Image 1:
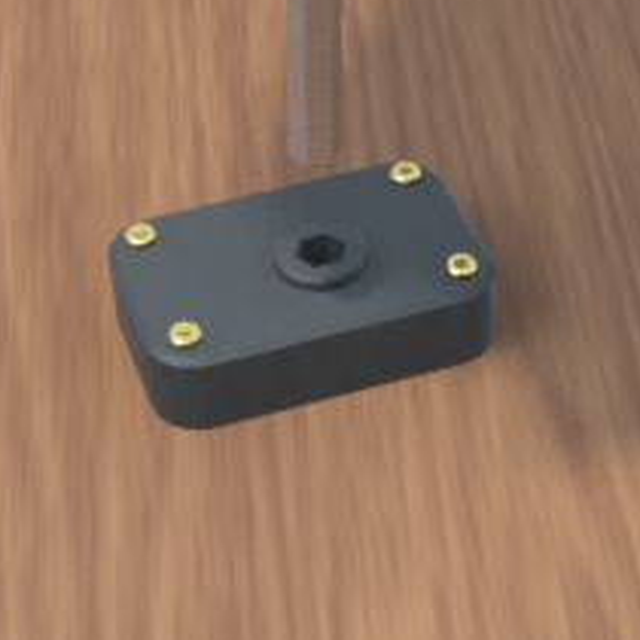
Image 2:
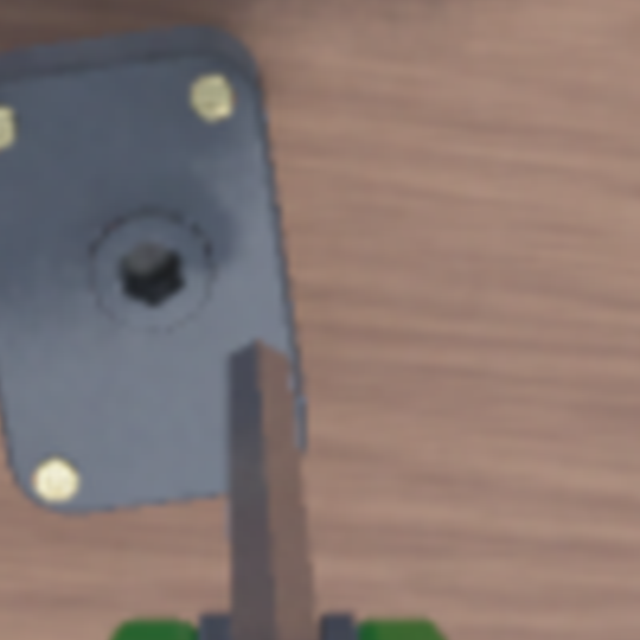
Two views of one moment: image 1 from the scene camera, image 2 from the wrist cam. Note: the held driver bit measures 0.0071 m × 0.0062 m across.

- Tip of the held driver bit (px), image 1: (314, 155)
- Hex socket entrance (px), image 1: (320, 250)
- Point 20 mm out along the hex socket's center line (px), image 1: (314, 139)
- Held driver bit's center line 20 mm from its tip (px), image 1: (314, 29)
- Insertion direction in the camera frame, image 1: [0.00, 0.75, 0.66]
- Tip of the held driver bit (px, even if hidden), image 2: (257, 372)
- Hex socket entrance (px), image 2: (151, 274)
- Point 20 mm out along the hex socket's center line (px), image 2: (145, 335)
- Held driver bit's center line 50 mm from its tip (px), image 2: (270, 572)
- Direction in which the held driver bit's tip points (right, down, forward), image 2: [0.00, -0.21, 0.98]
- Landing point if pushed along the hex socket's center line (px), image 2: (252, 289)
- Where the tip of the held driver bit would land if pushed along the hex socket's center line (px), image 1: (322, 300)

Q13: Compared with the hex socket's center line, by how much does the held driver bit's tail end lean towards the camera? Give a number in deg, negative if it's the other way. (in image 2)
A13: +3

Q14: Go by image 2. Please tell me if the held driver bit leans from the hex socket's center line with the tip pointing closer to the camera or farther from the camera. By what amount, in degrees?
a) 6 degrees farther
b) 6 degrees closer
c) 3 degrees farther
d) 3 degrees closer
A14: c

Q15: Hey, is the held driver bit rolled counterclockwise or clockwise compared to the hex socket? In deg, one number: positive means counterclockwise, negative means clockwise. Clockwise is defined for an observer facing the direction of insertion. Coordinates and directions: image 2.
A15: -8

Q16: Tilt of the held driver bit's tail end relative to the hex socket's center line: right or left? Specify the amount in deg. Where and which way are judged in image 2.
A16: 0 degrees

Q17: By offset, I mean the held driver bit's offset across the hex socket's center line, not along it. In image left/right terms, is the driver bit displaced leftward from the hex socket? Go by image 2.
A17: No

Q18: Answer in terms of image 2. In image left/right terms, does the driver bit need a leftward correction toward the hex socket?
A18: Yes

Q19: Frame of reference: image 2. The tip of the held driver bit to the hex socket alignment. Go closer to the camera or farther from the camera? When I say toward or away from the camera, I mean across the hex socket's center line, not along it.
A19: Closer

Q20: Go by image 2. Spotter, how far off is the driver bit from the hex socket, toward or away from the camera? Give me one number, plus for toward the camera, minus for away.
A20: -2 mm
